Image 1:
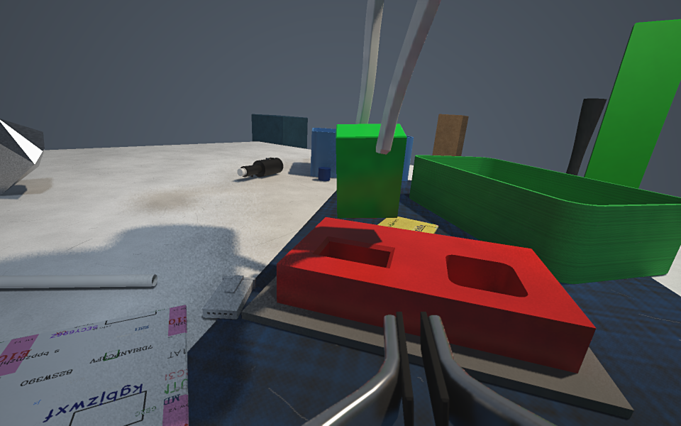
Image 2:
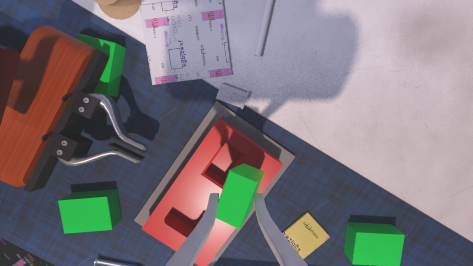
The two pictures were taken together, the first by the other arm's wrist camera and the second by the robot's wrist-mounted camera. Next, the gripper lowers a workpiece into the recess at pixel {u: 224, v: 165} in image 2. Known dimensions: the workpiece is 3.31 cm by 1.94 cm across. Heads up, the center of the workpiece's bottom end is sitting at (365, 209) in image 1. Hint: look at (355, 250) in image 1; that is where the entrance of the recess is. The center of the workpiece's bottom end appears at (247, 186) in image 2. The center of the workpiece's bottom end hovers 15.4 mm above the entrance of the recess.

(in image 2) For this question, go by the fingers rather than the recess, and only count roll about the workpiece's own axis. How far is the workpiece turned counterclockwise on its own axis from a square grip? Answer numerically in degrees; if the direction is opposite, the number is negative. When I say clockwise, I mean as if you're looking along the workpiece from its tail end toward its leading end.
-20

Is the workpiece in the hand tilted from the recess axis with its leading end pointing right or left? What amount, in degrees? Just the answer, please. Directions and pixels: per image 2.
14° right

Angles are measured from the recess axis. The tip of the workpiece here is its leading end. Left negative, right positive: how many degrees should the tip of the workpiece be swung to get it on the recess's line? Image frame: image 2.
-14°

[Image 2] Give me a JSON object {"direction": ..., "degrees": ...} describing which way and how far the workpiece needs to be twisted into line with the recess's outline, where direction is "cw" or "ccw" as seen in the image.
{"direction": "cw", "degrees": 16}

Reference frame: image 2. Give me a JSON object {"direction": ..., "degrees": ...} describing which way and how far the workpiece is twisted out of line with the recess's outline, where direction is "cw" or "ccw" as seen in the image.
{"direction": "ccw", "degrees": 16}

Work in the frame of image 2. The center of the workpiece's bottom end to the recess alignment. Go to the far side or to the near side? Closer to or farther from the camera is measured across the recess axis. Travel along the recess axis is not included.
near side

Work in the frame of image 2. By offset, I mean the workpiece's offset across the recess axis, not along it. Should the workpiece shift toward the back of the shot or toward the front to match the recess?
Toward the front

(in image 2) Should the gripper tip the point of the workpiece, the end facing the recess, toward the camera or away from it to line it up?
Toward the camera

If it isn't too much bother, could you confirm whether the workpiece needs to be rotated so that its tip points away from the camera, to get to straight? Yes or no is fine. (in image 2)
No
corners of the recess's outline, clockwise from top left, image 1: (329, 238), (391, 248), (386, 265), (317, 253)
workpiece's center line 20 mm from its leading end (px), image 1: (367, 178)
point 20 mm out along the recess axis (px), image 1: (358, 214)
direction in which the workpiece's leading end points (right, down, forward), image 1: [0.01, 0.83, 0.56]
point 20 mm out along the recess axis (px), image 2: (222, 171)
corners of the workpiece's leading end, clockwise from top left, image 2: (244, 164), (264, 172), (251, 208), (231, 199)
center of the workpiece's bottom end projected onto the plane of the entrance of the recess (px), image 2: (247, 180)
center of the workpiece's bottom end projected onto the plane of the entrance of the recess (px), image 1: (363, 233)
